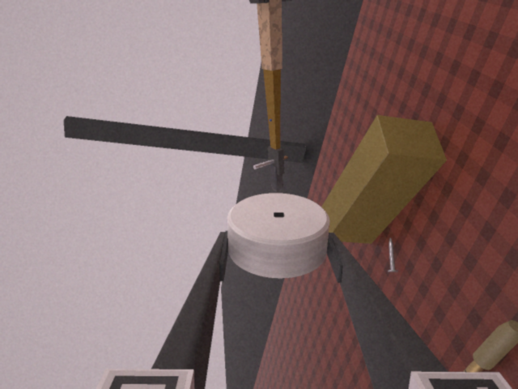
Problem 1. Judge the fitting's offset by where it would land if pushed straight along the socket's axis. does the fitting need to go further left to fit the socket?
no

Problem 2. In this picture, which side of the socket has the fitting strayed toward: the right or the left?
It has strayed toward the left.

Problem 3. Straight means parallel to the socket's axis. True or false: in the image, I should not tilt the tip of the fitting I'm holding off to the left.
False

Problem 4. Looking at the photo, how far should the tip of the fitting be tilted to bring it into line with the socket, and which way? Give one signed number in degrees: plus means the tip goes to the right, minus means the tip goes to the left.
-4°

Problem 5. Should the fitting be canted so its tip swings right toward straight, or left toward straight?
Left
